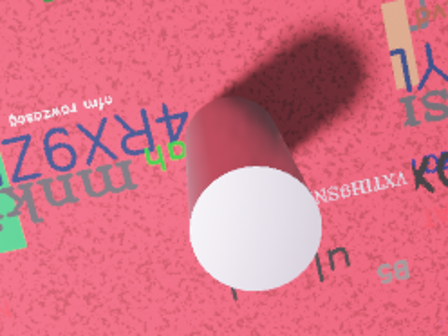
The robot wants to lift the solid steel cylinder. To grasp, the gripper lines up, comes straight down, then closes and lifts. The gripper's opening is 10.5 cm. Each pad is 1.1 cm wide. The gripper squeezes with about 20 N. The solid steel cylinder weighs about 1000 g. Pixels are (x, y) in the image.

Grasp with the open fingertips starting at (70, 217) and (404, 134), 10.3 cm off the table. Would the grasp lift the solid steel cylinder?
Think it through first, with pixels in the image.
Way in: clear.
Between the pads: nothing. They close 0.7 cm short of it.
Answer: No
